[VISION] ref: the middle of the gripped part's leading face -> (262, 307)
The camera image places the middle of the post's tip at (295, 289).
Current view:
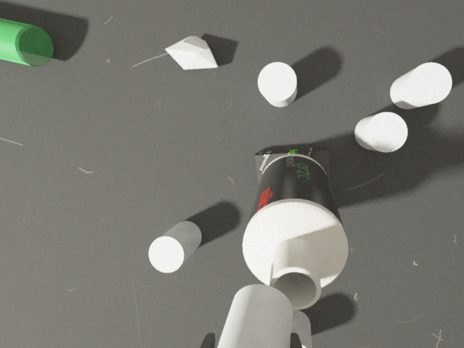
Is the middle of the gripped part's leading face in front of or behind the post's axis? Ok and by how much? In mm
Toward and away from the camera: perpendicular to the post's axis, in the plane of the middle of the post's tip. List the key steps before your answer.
Leading end at (262, 307), post at (295, 289)
Gap along the axis ≈ 1.1 mm
Pushed straight on, it lands at (263, 305)
Its miss has a component of 18.5 px away from the viewer
Scale that way ≈ 2.36 px/mm
Offset = 18.5 / 2.36 = 7.8 mm
Final answer: 7.8 mm behind
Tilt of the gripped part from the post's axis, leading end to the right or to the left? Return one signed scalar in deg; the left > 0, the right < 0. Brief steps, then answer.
Leading end at (262, 307)
10 mm back along its center line: (256, 336)
If it were straight, that would be at (259, 335)
The difference has a component of 2.5 px to the left
At about 3.22 px/mm, that's 2.5 / 3.22 = 0.8 mm
Its back end leans asin(0.8 / 10) = 5° that way, so its leading end points to the right
Final answer: -5
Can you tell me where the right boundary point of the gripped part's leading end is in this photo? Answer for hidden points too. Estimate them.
(293, 313)
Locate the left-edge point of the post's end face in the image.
(269, 287)
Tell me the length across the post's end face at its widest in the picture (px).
52
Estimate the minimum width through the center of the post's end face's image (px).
42
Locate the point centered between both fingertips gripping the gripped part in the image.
(252, 337)
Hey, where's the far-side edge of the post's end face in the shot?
(293, 310)
